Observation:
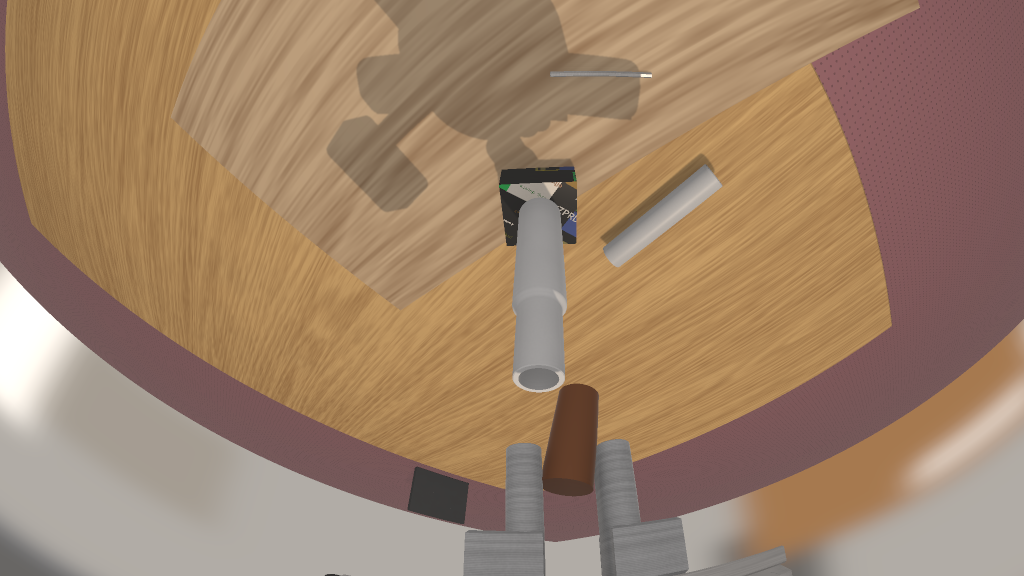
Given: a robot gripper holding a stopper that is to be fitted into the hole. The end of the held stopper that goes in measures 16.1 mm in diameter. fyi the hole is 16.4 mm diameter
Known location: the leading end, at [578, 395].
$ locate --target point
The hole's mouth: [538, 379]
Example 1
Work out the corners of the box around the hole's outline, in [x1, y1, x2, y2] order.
[518, 368, 559, 389]
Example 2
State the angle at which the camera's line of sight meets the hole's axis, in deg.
57
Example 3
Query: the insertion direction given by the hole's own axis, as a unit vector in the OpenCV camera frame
[0.06, -0.69, 0.72]
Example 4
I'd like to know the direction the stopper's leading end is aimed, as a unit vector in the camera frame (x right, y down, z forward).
[0.20, -0.66, 0.73]
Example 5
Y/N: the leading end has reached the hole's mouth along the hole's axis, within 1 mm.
no
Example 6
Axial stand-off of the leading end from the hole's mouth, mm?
13 mm
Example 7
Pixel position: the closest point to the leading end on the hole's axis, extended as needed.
[538, 407]
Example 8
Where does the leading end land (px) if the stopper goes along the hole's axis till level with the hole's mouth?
[577, 366]
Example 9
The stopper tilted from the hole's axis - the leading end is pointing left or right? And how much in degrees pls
8° right
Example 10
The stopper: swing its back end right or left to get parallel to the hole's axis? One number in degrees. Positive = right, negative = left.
8
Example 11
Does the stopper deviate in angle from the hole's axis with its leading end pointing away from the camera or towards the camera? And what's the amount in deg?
3° away
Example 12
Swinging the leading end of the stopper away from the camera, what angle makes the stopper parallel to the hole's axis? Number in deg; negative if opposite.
-3
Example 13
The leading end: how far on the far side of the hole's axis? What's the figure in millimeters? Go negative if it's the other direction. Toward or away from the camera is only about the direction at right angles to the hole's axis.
-9
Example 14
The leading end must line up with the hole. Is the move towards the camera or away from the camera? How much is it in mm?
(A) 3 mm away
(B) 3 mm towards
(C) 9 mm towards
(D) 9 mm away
D
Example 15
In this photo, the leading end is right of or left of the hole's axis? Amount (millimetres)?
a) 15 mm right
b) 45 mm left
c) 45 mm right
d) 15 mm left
a
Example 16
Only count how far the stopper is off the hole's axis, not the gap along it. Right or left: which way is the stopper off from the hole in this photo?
It's off to the right.
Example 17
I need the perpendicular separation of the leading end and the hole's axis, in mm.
17
